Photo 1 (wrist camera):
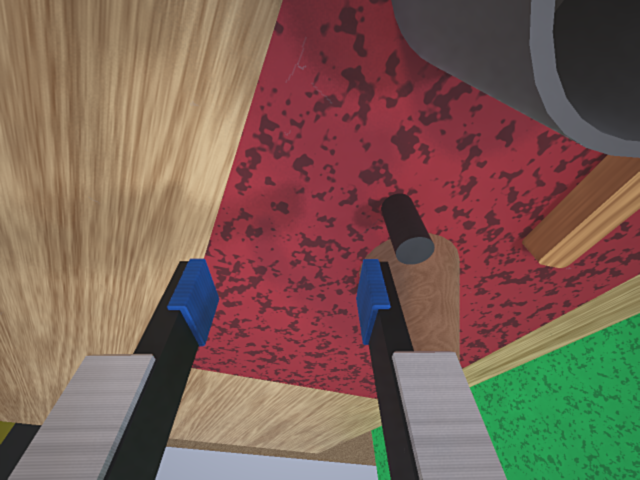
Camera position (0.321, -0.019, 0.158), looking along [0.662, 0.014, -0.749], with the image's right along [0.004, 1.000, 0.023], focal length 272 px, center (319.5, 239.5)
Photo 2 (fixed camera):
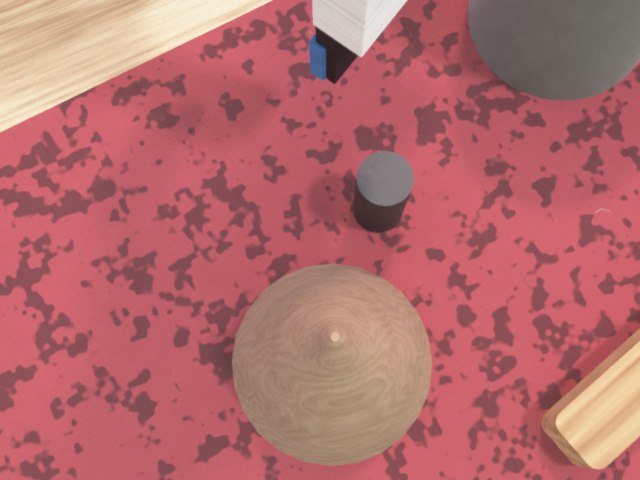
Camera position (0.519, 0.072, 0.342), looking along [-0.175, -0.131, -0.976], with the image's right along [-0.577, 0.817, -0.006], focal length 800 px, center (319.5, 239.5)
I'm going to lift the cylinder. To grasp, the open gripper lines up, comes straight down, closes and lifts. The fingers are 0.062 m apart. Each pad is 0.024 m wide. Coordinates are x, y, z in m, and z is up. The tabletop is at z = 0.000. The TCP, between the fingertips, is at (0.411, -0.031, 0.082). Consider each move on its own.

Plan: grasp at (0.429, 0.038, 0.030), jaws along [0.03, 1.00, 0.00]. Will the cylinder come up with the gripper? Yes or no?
Yes

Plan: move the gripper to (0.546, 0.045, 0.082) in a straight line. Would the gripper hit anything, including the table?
Yes
